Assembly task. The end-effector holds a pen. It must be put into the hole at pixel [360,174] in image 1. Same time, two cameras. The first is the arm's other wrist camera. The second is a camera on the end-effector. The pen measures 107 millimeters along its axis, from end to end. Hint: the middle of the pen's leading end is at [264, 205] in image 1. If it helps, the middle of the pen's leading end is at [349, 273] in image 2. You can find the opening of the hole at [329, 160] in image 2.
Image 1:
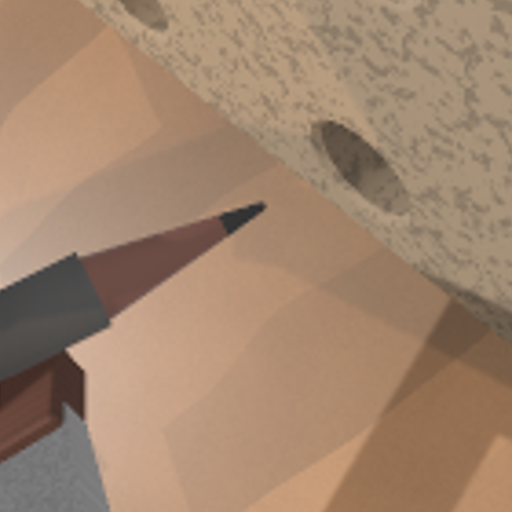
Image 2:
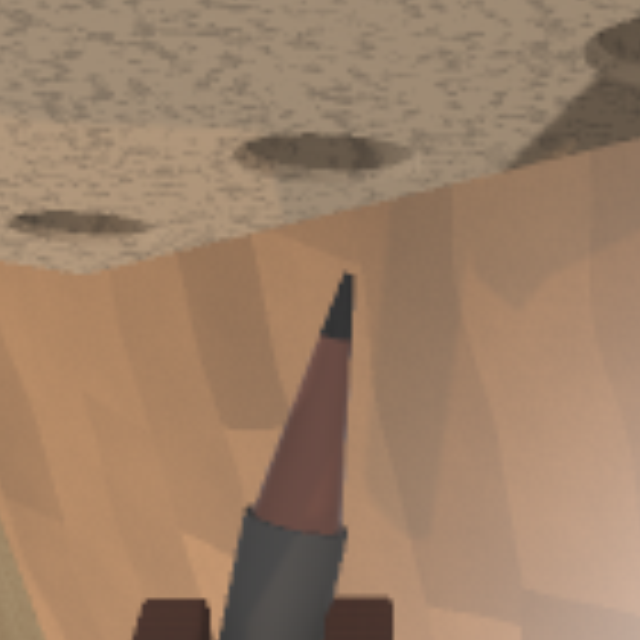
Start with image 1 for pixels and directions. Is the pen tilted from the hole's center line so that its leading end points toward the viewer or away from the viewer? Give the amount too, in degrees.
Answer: toward, 7.9 degrees
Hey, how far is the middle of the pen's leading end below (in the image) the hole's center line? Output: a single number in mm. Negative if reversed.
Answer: -5.2
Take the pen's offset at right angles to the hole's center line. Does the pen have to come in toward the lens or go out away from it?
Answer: in
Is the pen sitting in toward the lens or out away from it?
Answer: out
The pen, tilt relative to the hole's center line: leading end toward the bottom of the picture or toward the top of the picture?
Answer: down
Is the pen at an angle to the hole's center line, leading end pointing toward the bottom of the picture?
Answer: yes
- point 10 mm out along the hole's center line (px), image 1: [300, 230]
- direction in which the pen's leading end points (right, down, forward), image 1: [0.90, -0.44, 0.03]
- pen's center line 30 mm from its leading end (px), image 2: [284, 578]
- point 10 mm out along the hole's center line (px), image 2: [325, 280]
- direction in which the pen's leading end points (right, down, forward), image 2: [0.23, -0.93, -0.29]
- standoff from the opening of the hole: 6.7 mm
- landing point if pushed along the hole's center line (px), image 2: [351, 200]
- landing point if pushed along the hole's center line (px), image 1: [302, 170]
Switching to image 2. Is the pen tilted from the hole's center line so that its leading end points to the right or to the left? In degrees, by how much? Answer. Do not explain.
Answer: right, 10.6 degrees
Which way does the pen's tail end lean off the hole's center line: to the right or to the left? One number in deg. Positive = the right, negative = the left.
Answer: -10.6
